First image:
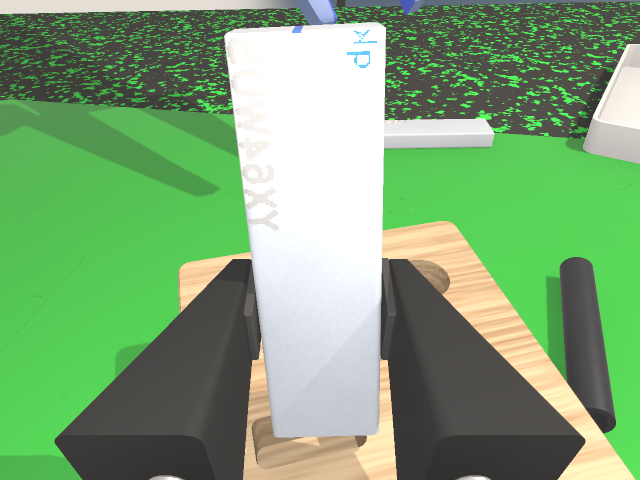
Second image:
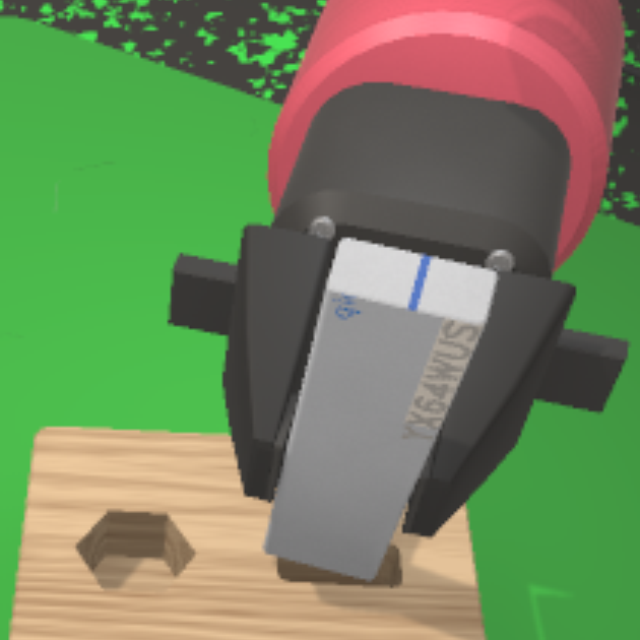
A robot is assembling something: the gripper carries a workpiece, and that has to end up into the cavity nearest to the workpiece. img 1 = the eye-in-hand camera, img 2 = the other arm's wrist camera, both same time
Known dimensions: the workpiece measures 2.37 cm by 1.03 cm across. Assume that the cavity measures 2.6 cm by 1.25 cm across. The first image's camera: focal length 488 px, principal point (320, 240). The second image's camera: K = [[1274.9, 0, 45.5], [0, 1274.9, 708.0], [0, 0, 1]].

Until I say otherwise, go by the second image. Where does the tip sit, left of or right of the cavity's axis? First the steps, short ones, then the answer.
Tip at (322, 546), cavity at (338, 561)
Gap along the axis ≈ 4.3 mm
Pushed straight in, it lands at (319, 560)
Its miss has a component of 19.3 px left
Scale that way ≈ 4.82 px/mm
Offset = 19.3 / 4.82 = 4.0 mm
Answer: Left

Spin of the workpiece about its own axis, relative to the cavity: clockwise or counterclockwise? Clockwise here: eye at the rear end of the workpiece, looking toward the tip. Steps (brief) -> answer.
Across its tip, its midline runs from (267, 532) to (379, 561)
Matched to the cavity, that would run from (265, 544) to (380, 549)
So it's rolled about 14° clockwise
Answer: Clockwise

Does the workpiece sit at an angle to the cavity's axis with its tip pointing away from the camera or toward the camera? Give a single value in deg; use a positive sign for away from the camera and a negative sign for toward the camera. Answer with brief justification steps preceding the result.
If it were straight, the workpiece would be seen about 43° from end-on
It's seen about 29° from end-on
Its rear end leans 43 - 29 = 14° toward the camera, so its tip points away from the camera
Answer: 14

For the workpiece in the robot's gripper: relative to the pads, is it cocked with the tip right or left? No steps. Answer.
Left
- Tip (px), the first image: (325, 419)
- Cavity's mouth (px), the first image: (308, 432)
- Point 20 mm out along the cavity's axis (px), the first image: (307, 385)
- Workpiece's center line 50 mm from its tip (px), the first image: (315, 223)
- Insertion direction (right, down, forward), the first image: [0.00, 0.75, 0.66]
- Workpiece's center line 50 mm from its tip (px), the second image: (369, 408)
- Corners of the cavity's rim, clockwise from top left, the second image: (276, 536), (398, 543), (403, 588), (277, 580)
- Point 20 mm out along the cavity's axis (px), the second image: (357, 494)
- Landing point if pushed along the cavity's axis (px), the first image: (325, 428)
